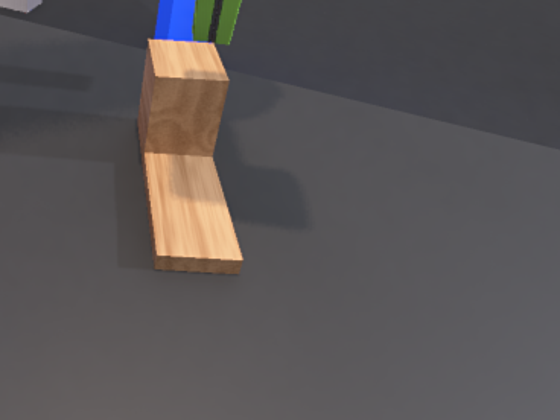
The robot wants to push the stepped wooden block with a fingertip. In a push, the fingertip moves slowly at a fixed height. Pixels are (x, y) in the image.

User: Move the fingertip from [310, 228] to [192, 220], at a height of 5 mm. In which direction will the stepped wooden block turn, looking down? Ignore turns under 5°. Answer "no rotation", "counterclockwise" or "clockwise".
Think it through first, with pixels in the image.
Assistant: In the image, it goes mostly left.
The center of mass is at [179, 122]. Projected to the push's height, it's at [175, 149].
The push's line passes below the center of mass.
Pushing left, below the center of mass, turns it clockwise.
Answer: clockwise
